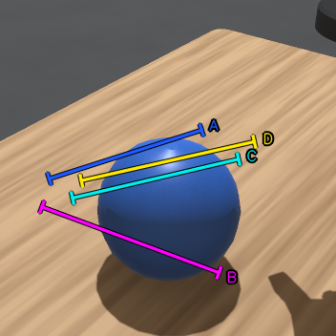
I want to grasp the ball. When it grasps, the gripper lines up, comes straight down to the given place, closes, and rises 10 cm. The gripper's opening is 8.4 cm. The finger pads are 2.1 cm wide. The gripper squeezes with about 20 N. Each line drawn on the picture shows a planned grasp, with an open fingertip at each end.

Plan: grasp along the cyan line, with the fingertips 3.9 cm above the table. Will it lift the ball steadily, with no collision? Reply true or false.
true
